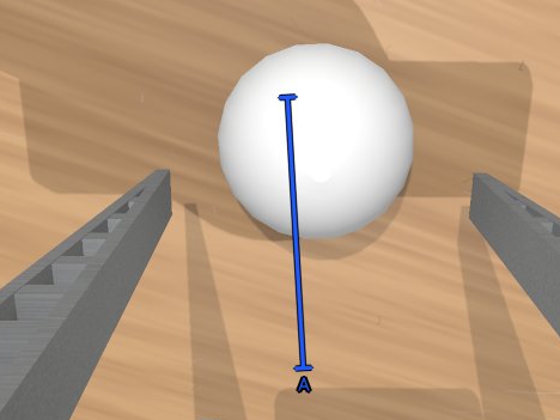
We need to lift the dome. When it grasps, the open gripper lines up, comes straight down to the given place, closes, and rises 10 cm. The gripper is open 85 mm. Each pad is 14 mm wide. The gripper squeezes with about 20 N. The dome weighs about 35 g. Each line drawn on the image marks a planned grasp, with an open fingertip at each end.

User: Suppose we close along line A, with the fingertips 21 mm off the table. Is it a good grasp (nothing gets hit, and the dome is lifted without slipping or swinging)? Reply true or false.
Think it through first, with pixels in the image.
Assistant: Open fingertips: (287, 97) and (303, 368)
Way in: a finger hits the dome at (305, 98).
Answer: false
